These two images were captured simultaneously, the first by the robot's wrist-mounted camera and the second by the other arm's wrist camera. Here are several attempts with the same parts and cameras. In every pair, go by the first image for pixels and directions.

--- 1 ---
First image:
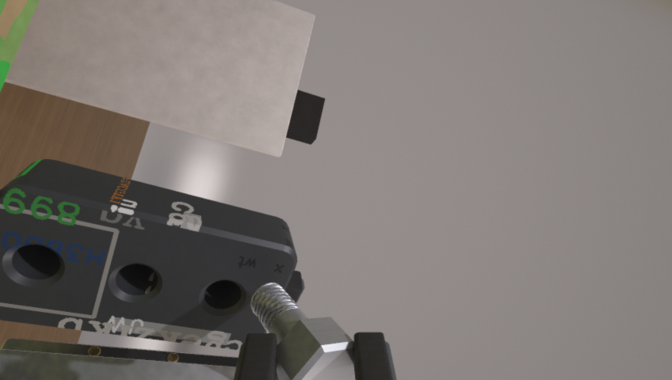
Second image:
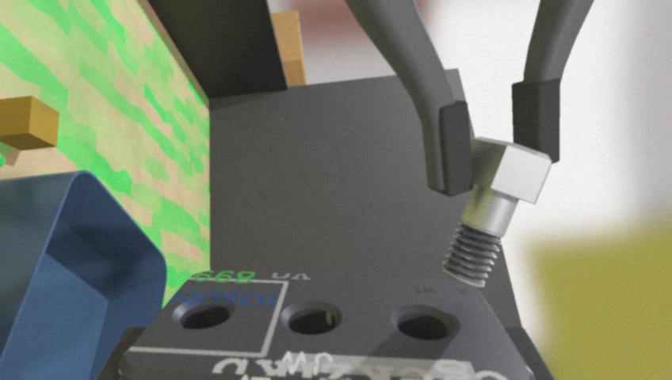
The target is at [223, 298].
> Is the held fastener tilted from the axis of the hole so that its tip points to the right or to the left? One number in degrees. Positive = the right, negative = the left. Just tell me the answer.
-20
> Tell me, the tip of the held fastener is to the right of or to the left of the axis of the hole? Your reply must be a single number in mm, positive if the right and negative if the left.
14
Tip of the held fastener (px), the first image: [266, 297]
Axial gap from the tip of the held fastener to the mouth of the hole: 8 mm

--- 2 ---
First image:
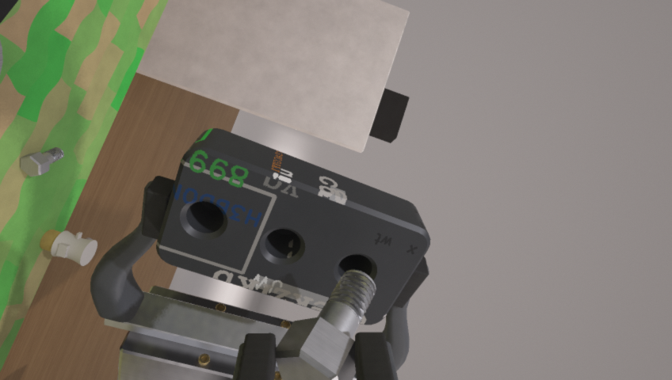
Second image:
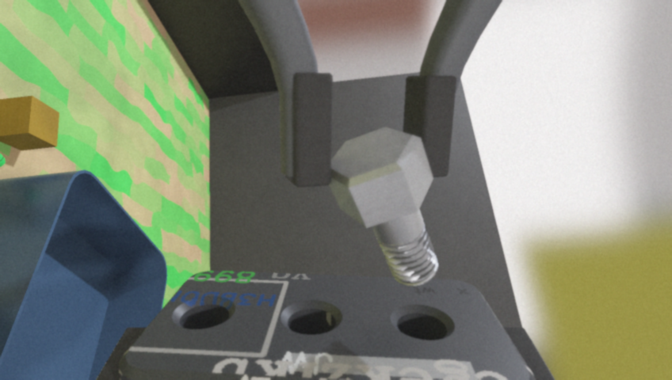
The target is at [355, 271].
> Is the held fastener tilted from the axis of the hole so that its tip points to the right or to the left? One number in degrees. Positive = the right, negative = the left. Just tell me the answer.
29
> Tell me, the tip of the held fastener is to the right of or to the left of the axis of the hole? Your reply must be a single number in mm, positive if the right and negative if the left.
1
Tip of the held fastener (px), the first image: [359, 282]
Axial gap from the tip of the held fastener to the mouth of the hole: 12 mm

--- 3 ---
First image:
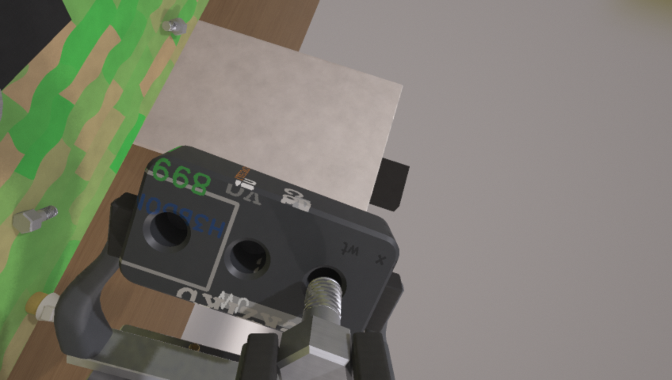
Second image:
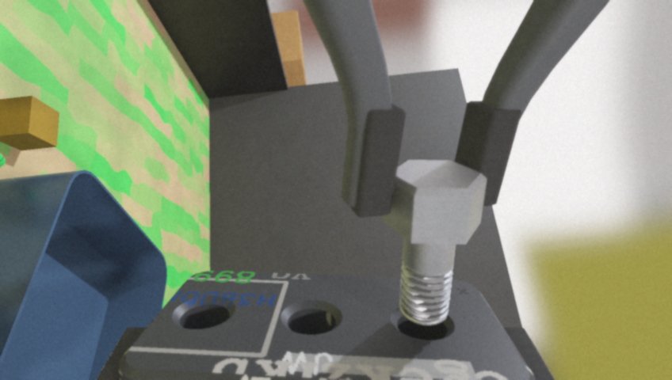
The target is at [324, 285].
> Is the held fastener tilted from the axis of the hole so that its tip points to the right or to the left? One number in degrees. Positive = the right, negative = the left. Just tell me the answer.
5
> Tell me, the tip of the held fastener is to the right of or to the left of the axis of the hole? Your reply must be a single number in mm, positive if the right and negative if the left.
0
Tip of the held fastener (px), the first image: [324, 290]
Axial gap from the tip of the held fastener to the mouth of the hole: 3 mm
